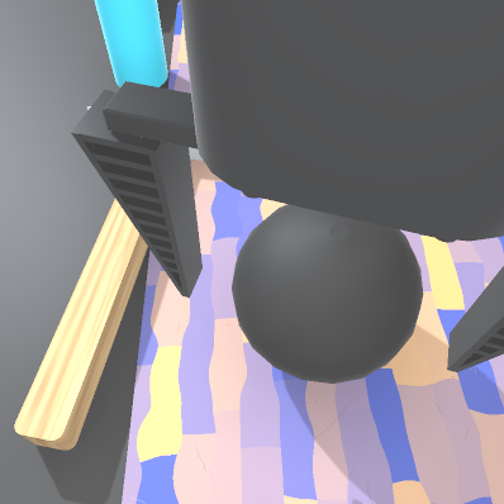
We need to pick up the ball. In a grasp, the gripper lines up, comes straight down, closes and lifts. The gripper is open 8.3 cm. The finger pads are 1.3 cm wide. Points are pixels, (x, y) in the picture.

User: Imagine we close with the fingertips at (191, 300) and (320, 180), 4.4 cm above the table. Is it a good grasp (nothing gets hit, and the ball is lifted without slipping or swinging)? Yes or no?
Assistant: No
